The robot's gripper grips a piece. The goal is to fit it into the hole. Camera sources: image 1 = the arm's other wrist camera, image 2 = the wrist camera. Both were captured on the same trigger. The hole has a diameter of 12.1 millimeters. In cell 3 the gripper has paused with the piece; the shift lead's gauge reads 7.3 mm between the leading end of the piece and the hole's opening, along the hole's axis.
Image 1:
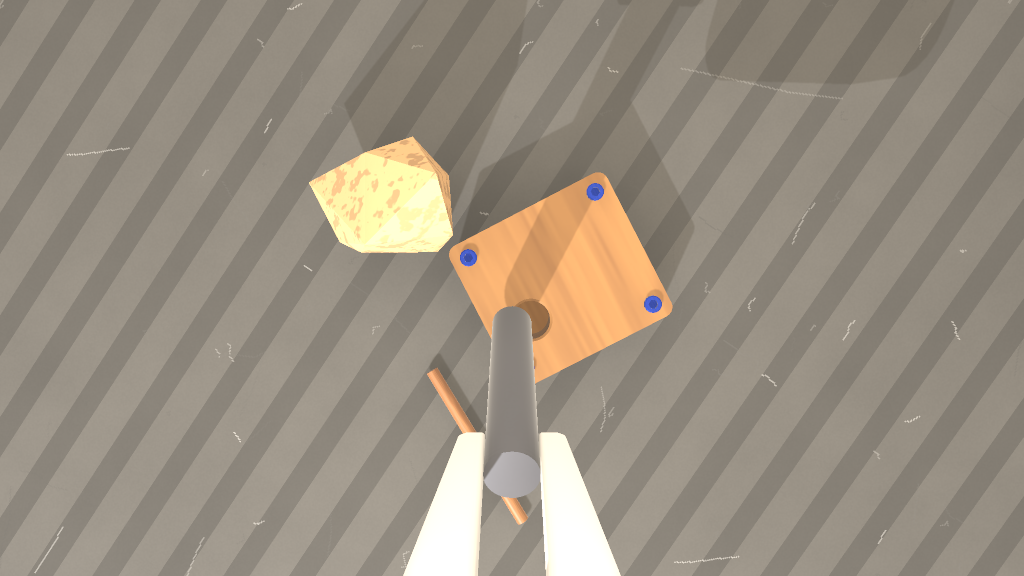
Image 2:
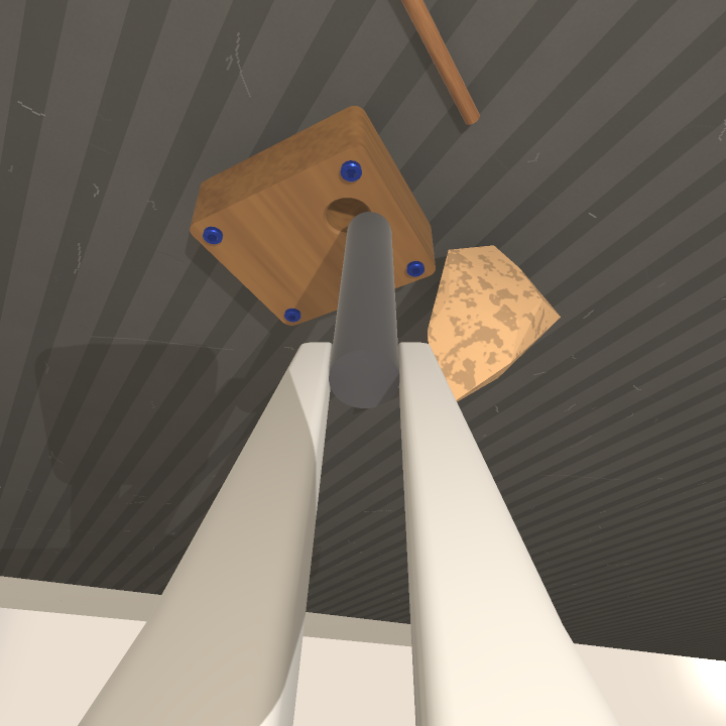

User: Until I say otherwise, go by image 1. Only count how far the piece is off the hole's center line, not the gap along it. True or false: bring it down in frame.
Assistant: False
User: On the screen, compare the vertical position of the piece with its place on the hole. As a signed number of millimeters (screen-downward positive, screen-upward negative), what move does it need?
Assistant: -0.6 mm
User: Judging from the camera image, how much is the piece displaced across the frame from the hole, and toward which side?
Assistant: 5.9 mm toward the left
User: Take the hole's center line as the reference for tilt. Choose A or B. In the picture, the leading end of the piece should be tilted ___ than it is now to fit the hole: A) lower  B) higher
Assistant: A
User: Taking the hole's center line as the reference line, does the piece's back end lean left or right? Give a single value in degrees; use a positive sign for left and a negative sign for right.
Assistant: -1
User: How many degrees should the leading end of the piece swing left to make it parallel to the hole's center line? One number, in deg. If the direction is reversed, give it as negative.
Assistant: -1
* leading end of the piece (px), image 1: [511, 323]
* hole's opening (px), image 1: [531, 320]
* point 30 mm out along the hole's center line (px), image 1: [531, 328]
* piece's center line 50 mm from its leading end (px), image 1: [511, 419]
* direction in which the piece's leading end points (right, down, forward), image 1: [0.00, -0.40, 0.92]
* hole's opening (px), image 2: [347, 217]
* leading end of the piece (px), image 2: [369, 233]
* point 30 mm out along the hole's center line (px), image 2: [346, 299]
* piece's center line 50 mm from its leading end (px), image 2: [366, 323]
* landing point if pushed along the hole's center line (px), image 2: [369, 215]
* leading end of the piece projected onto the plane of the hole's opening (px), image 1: [512, 321]
